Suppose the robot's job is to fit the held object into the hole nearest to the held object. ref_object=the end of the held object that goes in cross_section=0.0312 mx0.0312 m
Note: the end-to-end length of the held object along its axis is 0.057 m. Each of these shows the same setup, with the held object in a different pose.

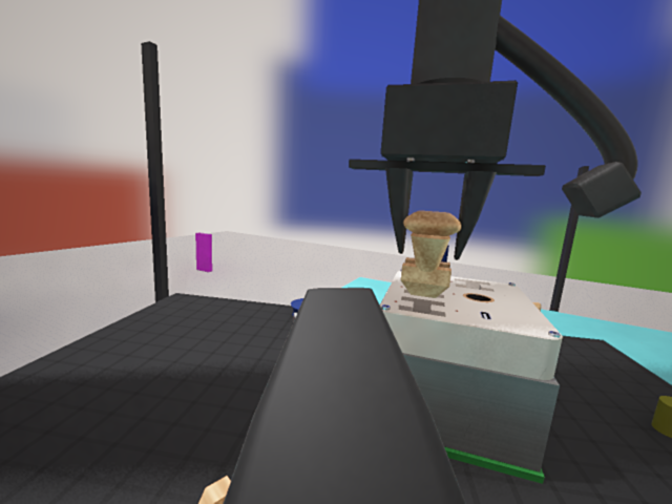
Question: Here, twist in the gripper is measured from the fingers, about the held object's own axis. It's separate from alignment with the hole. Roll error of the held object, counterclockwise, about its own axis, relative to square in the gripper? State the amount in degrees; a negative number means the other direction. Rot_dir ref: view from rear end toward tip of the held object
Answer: 0

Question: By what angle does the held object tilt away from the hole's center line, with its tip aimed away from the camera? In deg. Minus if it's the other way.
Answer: 0

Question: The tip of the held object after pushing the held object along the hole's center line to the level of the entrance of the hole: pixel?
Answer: [422, 305]

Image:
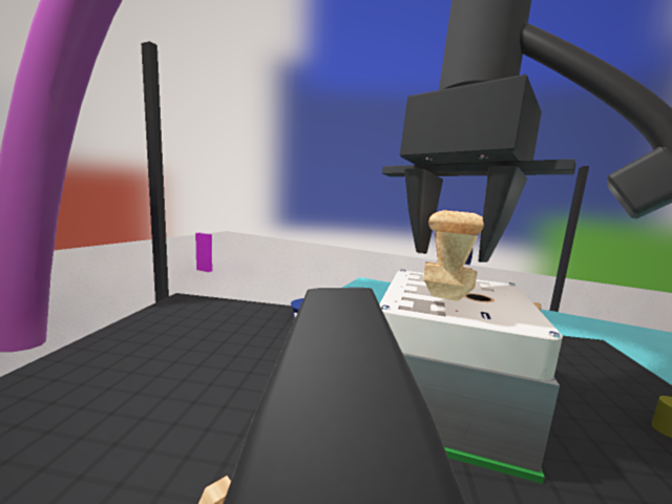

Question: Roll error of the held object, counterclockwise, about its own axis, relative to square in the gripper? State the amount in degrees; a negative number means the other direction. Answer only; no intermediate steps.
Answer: 24

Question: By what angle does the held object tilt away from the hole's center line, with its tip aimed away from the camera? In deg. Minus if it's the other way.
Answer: -8

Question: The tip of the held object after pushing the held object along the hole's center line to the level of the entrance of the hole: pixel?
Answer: [442, 310]

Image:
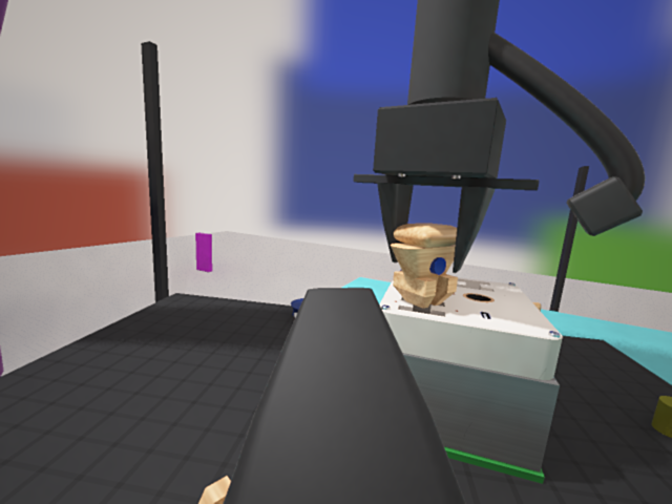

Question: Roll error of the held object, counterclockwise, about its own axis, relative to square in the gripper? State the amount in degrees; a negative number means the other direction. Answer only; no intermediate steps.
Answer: -27

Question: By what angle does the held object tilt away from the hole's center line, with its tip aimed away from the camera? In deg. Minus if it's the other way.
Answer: -1

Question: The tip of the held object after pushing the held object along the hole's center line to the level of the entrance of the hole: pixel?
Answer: [422, 303]

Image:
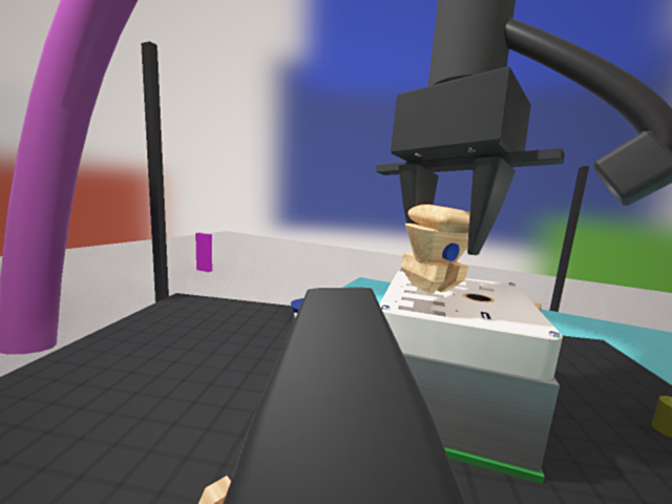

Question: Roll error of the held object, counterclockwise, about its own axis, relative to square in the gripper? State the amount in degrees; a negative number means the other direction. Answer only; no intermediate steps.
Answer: -16

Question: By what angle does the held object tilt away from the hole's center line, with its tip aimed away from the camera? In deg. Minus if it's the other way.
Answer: 0

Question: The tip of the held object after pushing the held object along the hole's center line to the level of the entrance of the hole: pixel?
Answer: [426, 306]

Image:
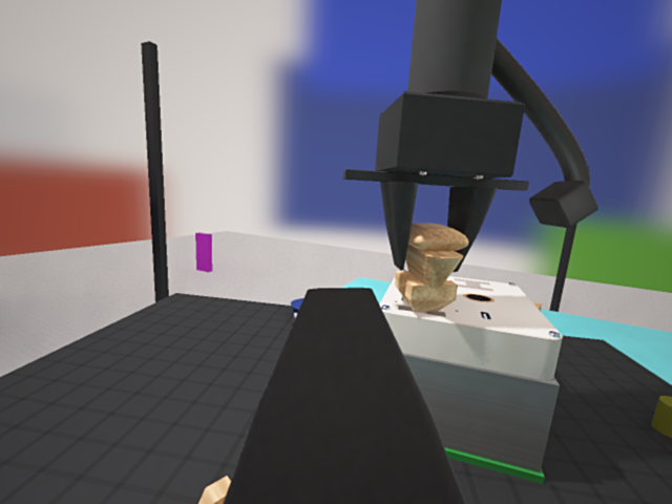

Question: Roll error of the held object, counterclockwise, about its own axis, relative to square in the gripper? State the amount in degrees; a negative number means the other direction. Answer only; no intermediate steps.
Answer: 4

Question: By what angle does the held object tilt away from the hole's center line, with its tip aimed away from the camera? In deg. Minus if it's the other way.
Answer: 3

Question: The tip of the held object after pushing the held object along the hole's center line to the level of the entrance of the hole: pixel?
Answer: [421, 307]

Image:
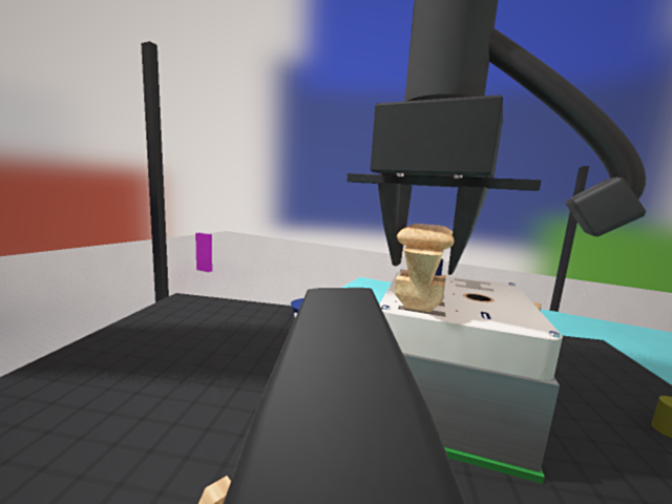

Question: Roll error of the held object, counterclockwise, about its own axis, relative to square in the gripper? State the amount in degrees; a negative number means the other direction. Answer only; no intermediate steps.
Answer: 7

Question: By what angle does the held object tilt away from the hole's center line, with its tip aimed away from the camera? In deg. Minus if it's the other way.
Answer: 0

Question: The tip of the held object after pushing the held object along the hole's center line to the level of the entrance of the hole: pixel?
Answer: [418, 306]
